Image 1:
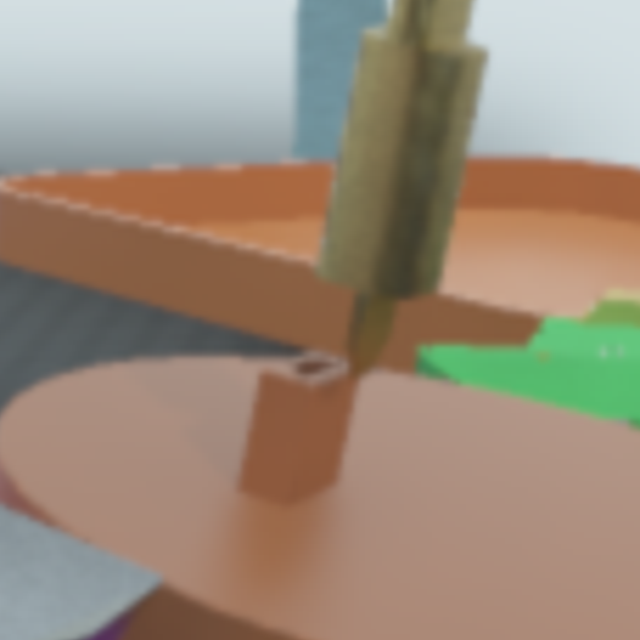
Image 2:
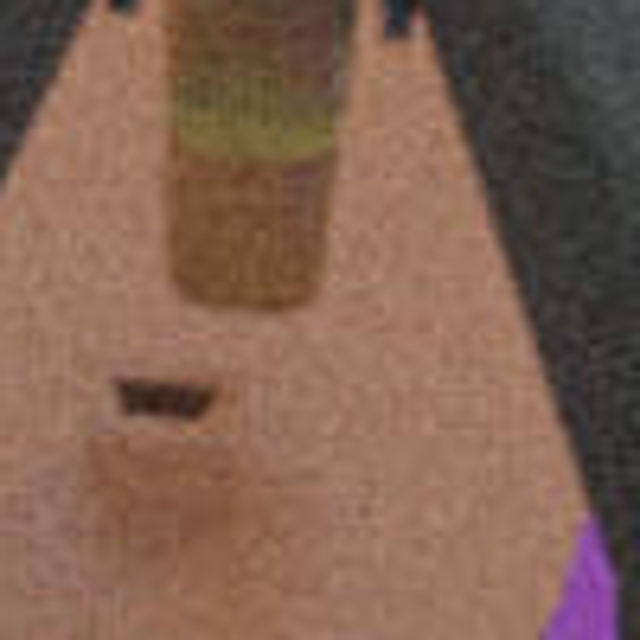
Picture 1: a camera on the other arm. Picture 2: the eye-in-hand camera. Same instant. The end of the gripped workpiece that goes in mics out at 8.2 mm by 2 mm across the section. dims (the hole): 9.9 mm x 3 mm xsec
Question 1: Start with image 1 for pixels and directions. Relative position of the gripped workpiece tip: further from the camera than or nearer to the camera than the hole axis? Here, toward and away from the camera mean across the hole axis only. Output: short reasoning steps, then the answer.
Image 1: tip at [358, 376], hole at [312, 366]
Image 2: tip at [241, 306], hole at [163, 400]
Let g be the gap along the axis, d the offset away from image 1's camera, and s the offset to the right in image 1
s ≈ 5.0 mm
In image 1 it looks -0.1 mm out along the axis: 0.97 g + 0.25 d = -0.1
In image 2 it looks 6.6 mm across the axis (right is positive): -0.95 d - 0.3 s = 6.6
Solving: g = 2.1 mm, d = -8.5 mm
Answer: Nearer
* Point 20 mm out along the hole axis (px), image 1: [349, 182]
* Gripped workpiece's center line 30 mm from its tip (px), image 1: [416, 87]
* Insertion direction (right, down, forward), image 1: [-0.19, 0.93, 0.31]
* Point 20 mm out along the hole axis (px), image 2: [165, 285]
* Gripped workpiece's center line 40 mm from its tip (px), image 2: [257, 51]
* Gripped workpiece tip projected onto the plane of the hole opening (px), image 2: [240, 318]
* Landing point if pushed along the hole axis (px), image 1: [354, 396]
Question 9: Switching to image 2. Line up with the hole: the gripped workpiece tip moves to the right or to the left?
Left
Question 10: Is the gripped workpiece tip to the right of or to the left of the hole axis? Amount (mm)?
Right, 6.3 mm
